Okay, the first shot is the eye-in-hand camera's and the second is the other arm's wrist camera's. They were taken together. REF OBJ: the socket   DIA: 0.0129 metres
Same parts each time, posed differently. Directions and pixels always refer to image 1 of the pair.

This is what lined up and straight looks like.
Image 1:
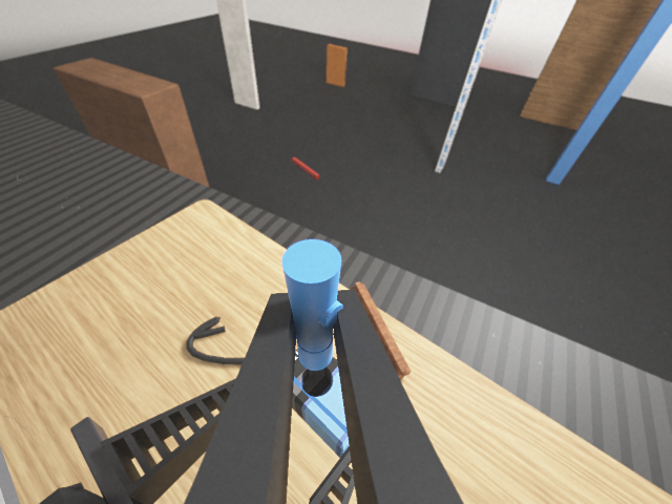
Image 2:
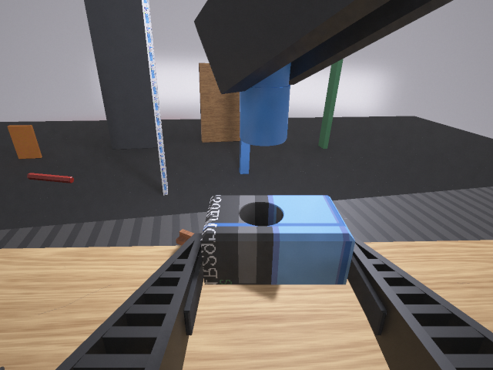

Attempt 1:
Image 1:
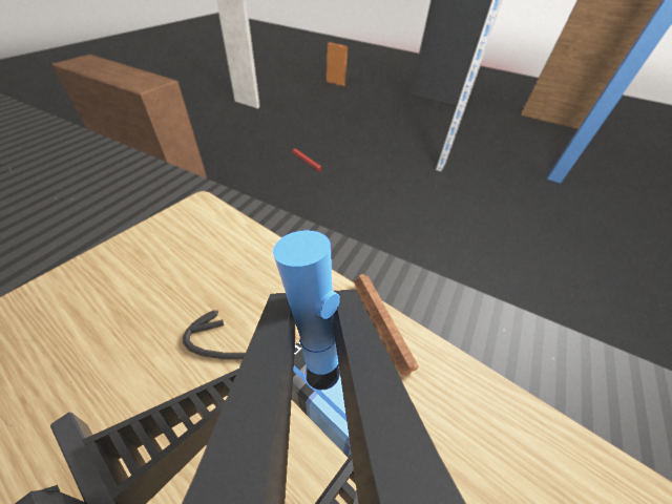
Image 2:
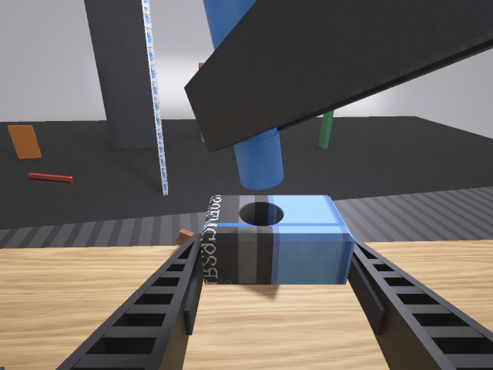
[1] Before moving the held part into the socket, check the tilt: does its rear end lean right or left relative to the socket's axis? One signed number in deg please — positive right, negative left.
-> -6
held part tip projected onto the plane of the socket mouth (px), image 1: [322, 371]
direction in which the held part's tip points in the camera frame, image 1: [0.08, 0.78, 0.62]

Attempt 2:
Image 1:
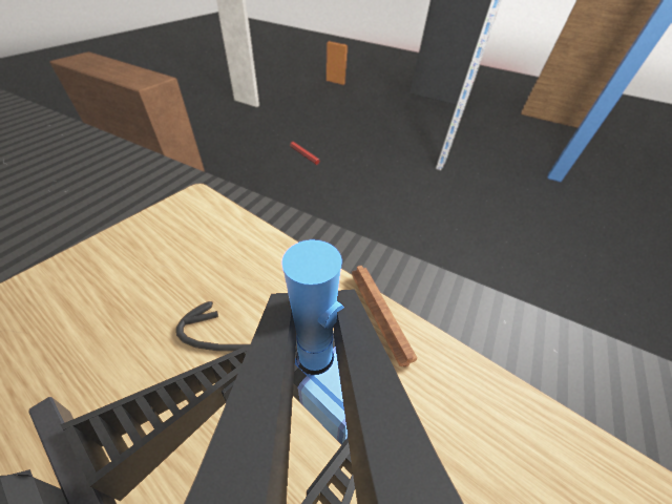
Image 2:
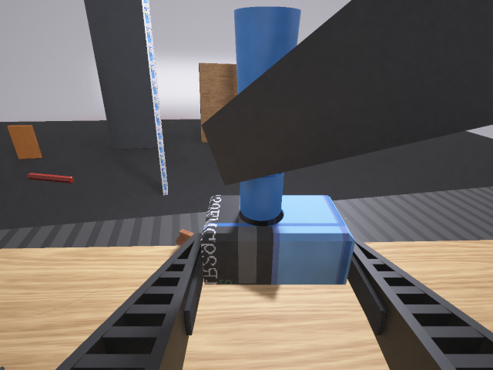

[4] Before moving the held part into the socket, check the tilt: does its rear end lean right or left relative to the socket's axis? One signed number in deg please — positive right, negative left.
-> 0
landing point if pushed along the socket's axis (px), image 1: [315, 355]
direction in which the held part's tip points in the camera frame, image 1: [-0.03, 0.69, 0.72]
